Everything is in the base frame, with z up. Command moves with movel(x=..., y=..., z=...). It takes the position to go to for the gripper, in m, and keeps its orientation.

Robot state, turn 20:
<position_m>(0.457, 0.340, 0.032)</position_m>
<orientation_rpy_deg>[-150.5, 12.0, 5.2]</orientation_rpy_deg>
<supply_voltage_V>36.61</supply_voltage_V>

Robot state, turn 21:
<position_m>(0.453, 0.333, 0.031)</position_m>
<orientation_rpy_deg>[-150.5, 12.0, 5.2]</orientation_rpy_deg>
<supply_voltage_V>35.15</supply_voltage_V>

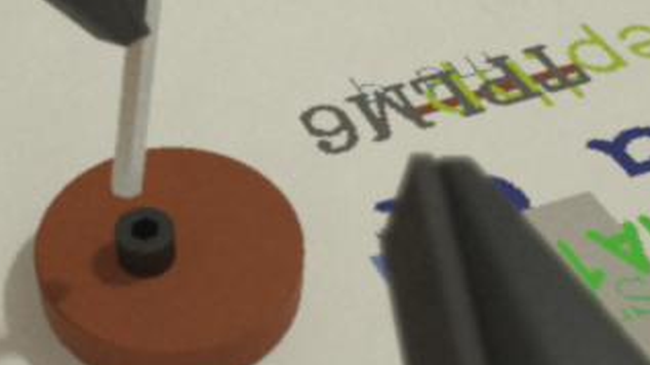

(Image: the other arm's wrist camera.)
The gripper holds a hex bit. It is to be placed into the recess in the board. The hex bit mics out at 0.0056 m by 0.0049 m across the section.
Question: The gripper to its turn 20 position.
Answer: movel(x=0.457, y=0.340, z=0.032)

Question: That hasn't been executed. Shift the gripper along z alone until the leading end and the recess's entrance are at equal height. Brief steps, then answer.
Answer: Now at (0.453, 0.333, 0.031)
Move by (0.000, 0.000, -0.014)
x: 0.453 + 0.000 = 0.453
y: 0.333 + 0.000 = 0.333
z: 0.031 - 0.014 = 0.017
Answer: movel(x=0.453, y=0.333, z=0.017)
